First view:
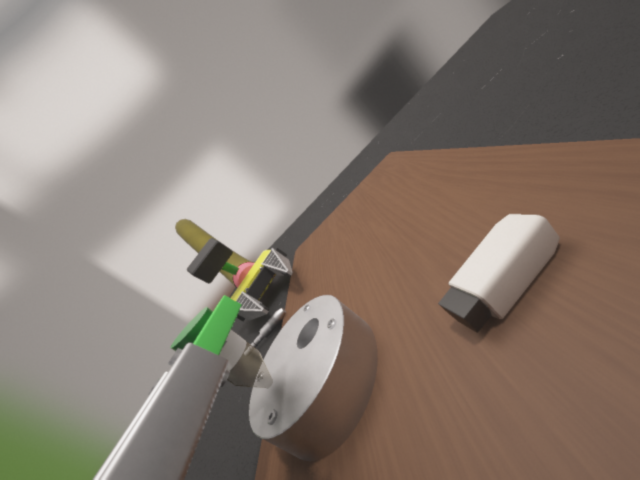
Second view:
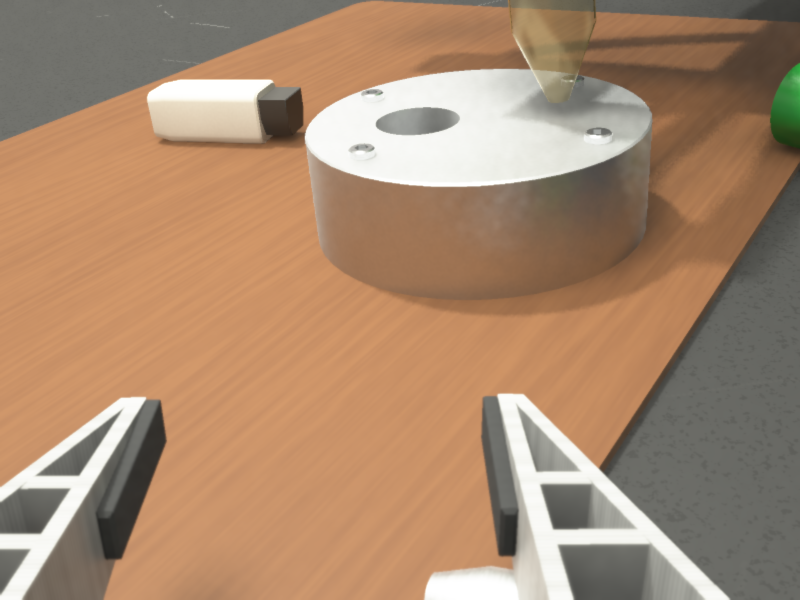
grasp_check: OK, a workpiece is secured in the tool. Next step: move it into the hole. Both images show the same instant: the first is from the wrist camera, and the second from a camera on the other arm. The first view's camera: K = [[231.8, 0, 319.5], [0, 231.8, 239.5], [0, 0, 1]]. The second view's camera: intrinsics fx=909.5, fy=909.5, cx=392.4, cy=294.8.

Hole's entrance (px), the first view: [307, 332]
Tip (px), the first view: [270, 383]
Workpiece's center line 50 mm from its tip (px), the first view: [196, 331]
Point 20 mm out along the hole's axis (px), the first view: [281, 314]
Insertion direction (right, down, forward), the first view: [0.73, 0.63, 0.25]
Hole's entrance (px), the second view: [417, 120]
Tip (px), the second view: [558, 99]
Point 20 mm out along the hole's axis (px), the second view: [411, 35]
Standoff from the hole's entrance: 2.4 mm
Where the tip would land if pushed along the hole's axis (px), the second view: [558, 109]
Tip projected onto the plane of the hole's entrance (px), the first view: [273, 385]
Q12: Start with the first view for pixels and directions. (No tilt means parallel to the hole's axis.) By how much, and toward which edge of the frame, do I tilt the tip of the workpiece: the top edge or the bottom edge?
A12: 4° toward the top edge
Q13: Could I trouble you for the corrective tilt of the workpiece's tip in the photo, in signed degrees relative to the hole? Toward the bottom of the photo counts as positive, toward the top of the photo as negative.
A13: -4°
